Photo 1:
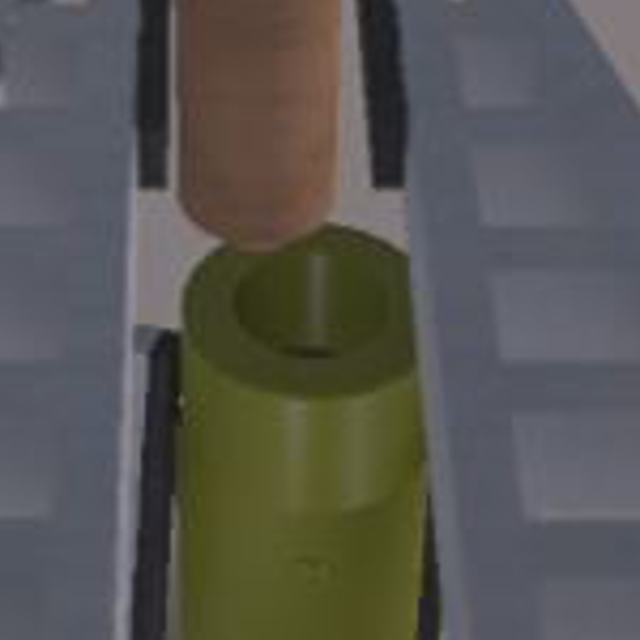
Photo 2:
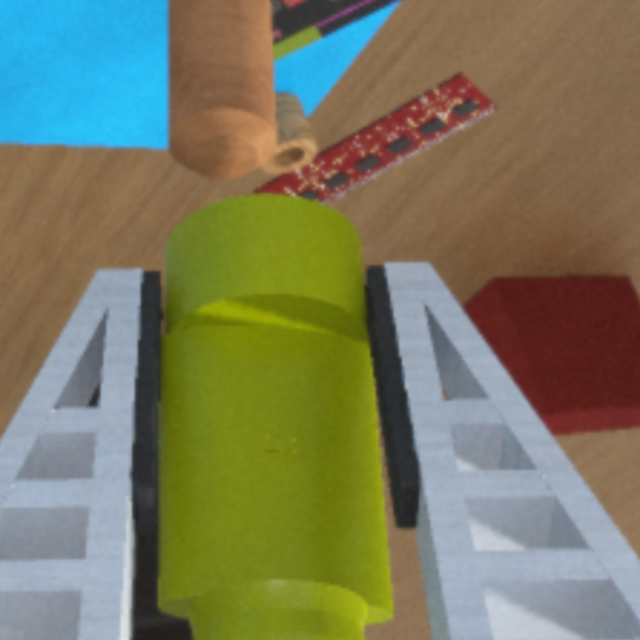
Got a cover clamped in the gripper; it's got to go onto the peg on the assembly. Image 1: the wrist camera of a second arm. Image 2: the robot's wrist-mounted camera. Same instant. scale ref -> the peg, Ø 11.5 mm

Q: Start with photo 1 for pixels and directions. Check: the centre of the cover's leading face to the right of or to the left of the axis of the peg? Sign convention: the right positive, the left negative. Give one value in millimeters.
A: 4.2

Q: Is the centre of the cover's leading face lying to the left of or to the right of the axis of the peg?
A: right

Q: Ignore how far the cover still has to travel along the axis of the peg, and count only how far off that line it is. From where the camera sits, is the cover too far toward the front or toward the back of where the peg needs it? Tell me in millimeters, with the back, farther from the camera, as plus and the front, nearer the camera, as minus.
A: +1.8 mm
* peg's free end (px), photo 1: (256, 215)
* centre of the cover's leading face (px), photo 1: (311, 303)
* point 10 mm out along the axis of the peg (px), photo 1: (255, 320)
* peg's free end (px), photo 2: (222, 158)
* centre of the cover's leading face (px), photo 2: (262, 248)
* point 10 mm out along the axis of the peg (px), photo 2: (224, 238)
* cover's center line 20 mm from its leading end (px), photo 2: (269, 427)
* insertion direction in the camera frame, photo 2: [-0.01, -0.84, 0.54]
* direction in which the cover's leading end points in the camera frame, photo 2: [-0.01, -0.84, 0.54]
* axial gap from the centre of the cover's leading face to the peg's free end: 9.8 mm
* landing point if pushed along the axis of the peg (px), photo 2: (259, 170)
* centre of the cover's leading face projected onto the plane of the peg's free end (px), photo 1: (313, 201)
